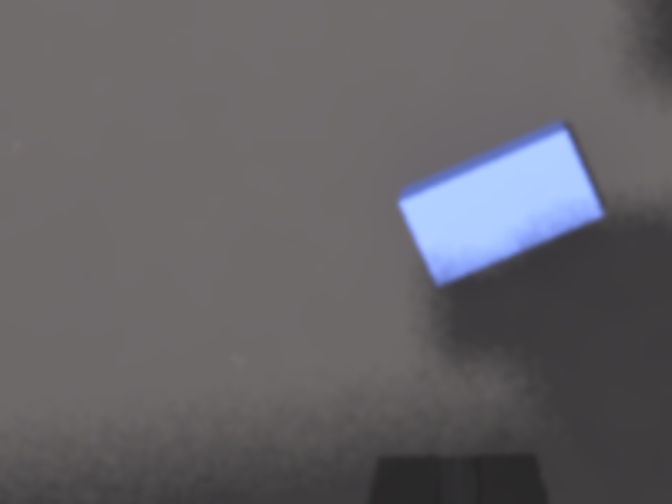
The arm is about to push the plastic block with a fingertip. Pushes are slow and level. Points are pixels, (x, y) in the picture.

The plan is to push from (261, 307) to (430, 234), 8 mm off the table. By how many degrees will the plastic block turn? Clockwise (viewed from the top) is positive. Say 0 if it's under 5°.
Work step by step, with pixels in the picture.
In the picture, it goes mostly right.
The center of mass is at (500, 202).
The push's line passes through the center of mass.
Pushing right, through the center of mass, slides it with almost no turn.
Answer: 0
